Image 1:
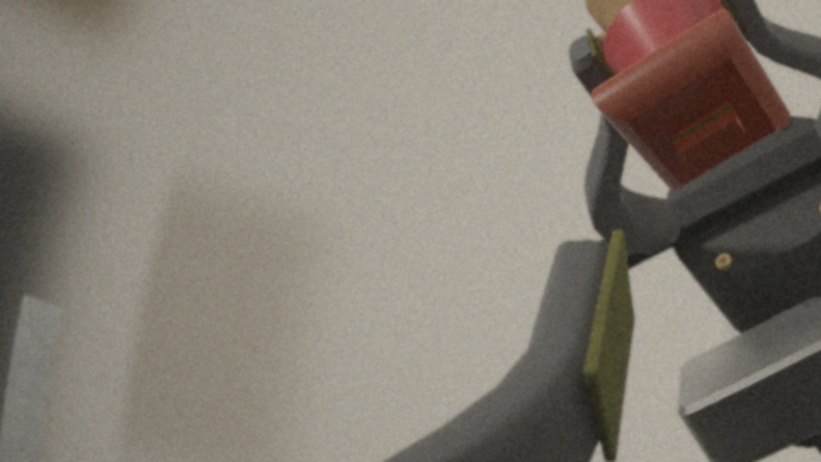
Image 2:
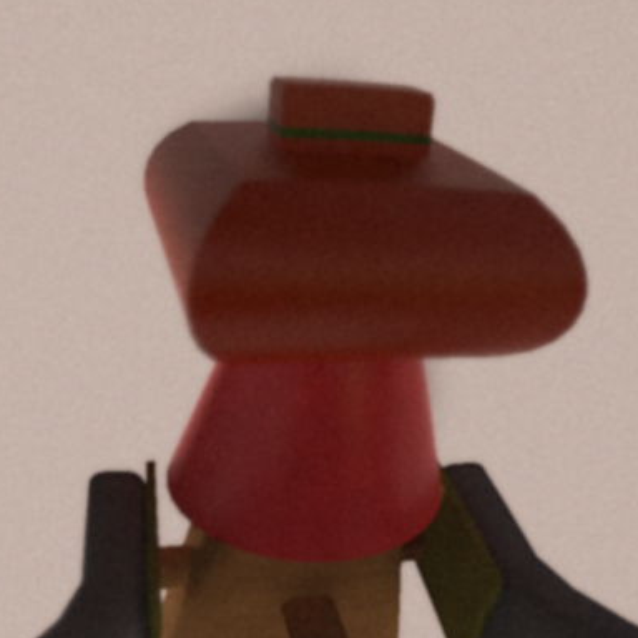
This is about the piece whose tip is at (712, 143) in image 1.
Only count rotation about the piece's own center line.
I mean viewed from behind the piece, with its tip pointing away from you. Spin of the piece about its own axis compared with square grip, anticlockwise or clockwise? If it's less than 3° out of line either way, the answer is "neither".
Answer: clockwise
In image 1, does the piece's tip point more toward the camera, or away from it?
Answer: toward
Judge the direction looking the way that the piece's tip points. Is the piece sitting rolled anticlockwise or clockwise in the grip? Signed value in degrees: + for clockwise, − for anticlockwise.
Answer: 4
